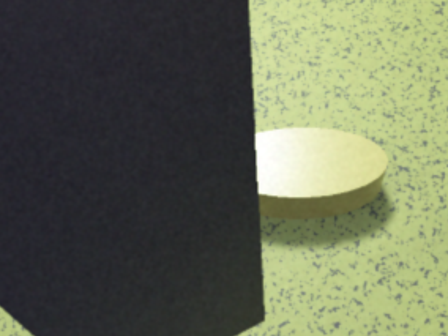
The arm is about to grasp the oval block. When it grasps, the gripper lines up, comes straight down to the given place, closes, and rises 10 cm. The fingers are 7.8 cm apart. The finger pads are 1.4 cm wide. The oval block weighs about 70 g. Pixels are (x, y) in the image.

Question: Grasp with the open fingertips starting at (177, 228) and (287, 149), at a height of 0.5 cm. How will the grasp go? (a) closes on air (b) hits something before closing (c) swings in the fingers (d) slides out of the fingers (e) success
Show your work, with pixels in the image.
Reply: Way in: a finger hits the oval block at (288, 128).
Answer: b
